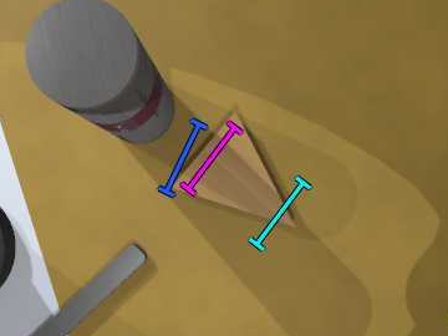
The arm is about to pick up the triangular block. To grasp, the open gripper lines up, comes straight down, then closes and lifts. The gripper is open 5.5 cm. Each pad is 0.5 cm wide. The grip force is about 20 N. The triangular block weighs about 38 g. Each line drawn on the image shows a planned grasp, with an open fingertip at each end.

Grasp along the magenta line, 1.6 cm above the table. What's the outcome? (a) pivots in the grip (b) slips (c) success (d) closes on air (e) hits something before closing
e
